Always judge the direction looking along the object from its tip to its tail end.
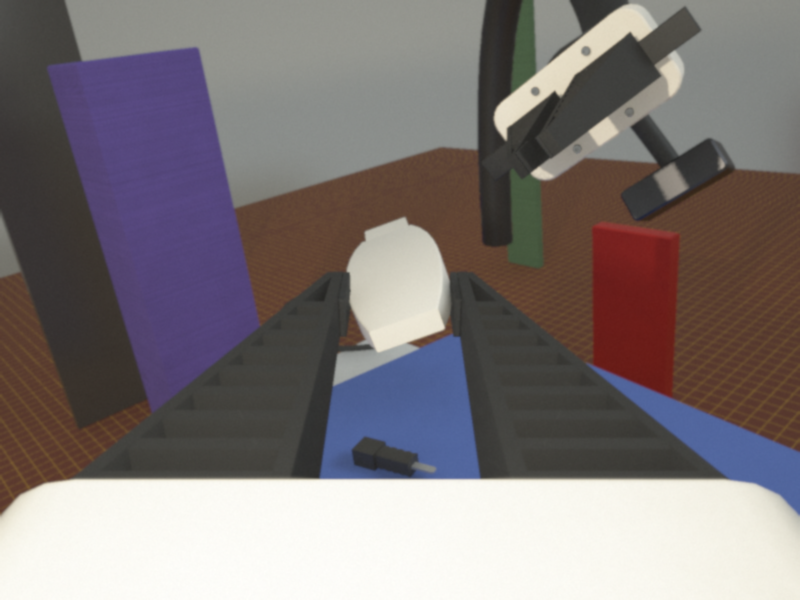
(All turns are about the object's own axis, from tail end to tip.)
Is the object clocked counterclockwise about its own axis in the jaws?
No

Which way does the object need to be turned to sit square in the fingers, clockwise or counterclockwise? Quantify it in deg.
Counterclockwise, 19.4 deg
